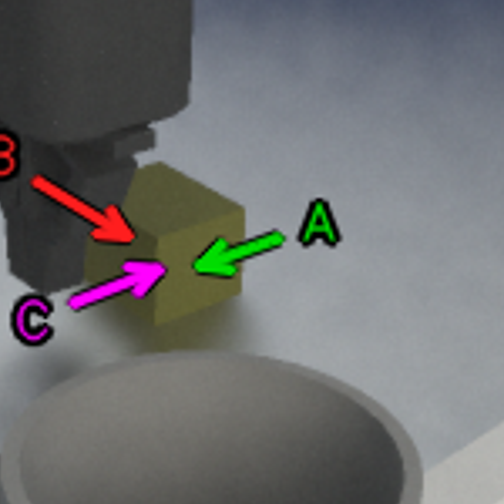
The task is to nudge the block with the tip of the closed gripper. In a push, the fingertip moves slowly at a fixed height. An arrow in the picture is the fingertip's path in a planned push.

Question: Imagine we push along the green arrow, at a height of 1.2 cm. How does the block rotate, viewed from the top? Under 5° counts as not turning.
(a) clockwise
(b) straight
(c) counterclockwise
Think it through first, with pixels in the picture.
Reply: The push goes from (277, 238) to (200, 266).
In the picture, it goes mostly left.
The center of mass is at (157, 240). Projected to the push's height, it's at (157, 249).
The push's line passes below the center of mass.
Pushing left, below the center of mass, turns it clockwise.
Answer: a
